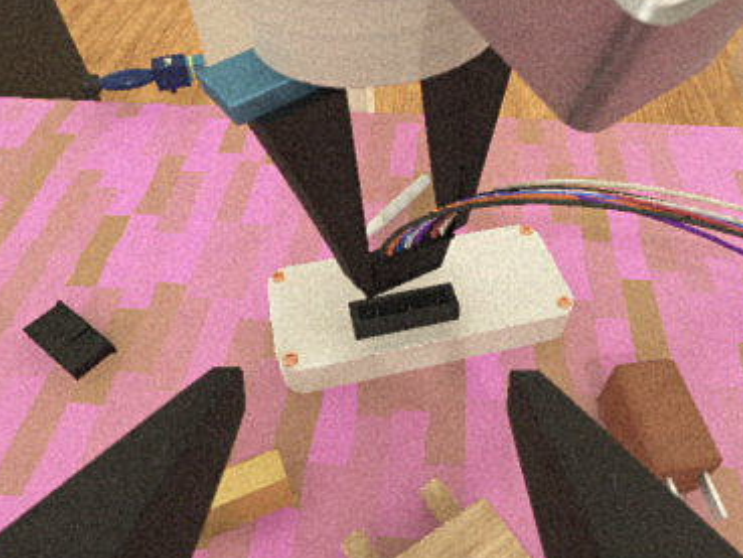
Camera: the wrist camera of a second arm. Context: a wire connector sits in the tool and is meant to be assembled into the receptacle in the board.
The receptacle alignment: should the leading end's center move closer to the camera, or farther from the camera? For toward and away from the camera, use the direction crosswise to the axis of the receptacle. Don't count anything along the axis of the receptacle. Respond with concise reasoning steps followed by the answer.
Leading end at [401, 277], receptacle at [404, 304]
Gap along the axis ≈ 9.4 mm
Pushed straight in, it lands at [401, 292]
Its miss has a component of 12.4 px farther from the camera
Scale that way ≈ 1.96 px/mm
Offset = 12.4 / 1.96 = 6.3 mm
=> closer
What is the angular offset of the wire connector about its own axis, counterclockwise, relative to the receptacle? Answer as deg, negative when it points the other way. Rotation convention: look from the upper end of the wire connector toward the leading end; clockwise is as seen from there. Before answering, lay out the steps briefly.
Across its leading end, its midline runs from [396, 271] to [406, 283]
Matched to the receptacle, that would run from [399, 270] to [403, 283]
So it's rolled about 22° counterclockwise
=> +22
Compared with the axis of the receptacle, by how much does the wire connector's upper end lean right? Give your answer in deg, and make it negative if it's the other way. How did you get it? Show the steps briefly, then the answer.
Leading end at [401, 277]
10 mm back along its center line: [406, 260]
If it were straight, that would be at [401, 260]
The difference has a component of 5.3 px right
At about 2.62 px/mm, that's 5.3 / 2.62 = 2.0 mm
Its upper end leans asin(2.0 / 10) = 12° that way, so its leading end points left
=> +12
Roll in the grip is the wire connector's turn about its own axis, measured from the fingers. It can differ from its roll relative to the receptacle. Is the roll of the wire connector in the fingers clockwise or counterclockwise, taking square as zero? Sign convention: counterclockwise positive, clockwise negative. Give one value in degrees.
-1
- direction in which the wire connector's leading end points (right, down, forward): [-0.19, 0.63, 0.75]
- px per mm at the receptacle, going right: 2.5
